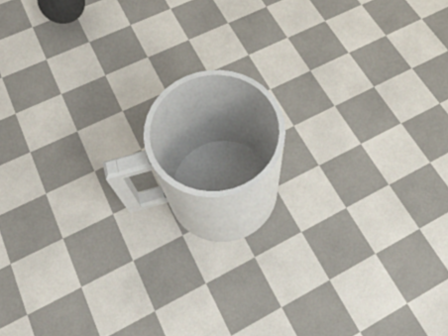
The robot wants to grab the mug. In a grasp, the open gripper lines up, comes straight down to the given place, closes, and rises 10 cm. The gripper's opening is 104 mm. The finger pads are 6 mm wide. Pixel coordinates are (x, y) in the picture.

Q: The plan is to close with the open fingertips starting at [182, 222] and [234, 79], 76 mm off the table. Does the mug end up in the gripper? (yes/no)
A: yes
